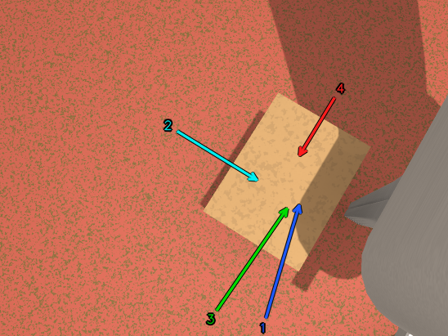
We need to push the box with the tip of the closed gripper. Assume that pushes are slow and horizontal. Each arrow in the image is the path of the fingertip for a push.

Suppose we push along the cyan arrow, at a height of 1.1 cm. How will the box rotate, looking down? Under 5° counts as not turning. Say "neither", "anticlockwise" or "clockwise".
neither
